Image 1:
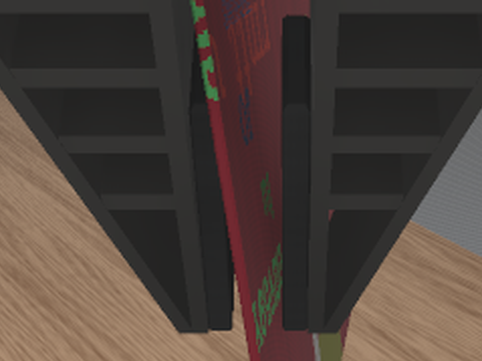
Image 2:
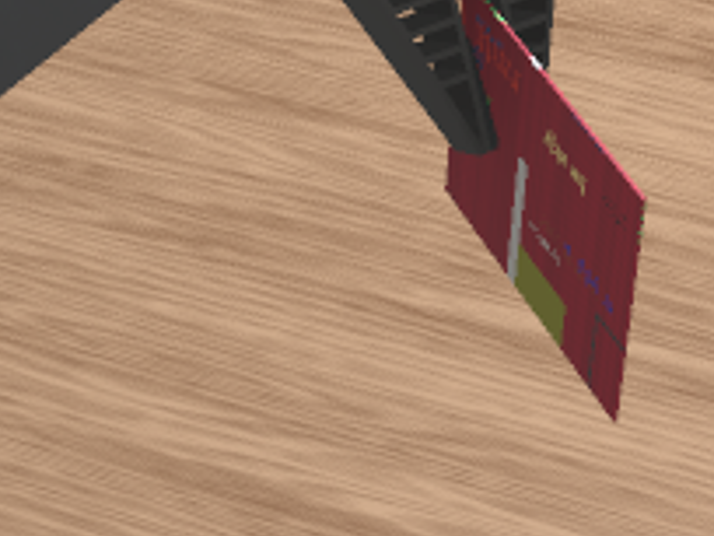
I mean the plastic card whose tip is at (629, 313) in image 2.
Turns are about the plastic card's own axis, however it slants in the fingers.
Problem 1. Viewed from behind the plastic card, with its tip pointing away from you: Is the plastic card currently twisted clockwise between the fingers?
no
